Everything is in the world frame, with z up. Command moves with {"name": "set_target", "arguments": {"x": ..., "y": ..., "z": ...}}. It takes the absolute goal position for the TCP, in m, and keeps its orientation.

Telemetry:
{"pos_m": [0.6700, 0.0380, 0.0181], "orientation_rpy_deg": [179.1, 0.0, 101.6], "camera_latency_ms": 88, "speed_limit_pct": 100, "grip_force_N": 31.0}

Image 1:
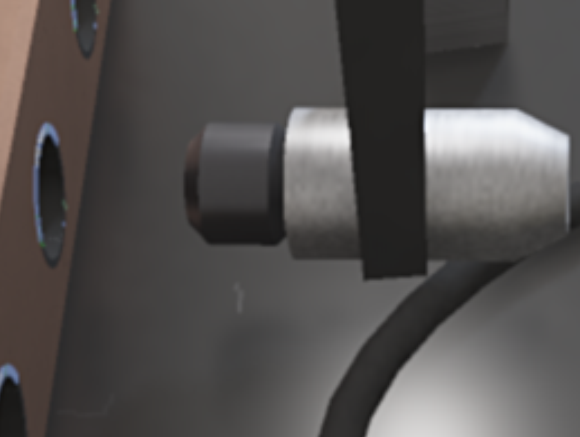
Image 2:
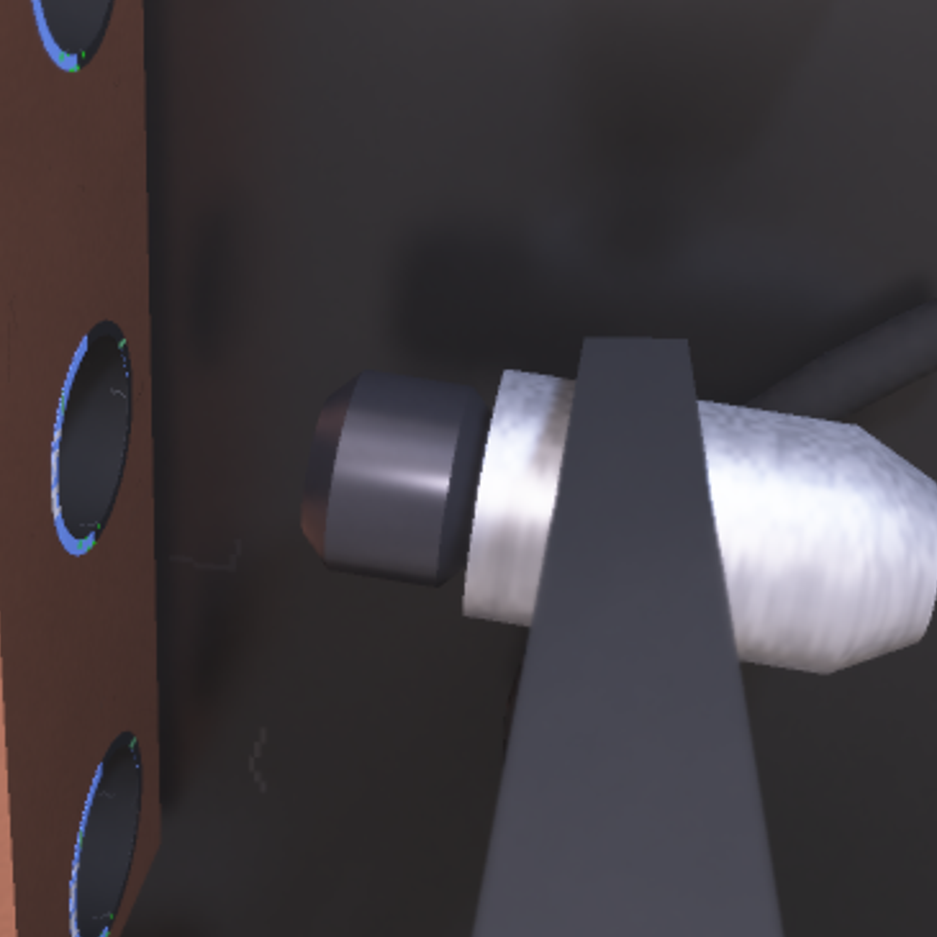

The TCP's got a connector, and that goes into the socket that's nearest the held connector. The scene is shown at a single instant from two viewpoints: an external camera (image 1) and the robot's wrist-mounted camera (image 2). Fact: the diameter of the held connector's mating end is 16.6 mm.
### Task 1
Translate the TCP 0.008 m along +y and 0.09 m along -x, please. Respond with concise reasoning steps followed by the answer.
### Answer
Now at [0.6700, 0.0380, 0.0181]
Move by [-0.0900, 0.0080, 0.0000]
x: 0.6700 - 0.0900 = 0.5800
y: 0.0380 + 0.0080 = 0.0460
z: 0.0181 + 0.0000 = 0.0181
Final answer: {"name": "set_target", "arguments": {"x": 0.5800, "y": 0.0460, "z": 0.0181}}
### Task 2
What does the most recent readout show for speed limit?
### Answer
100%
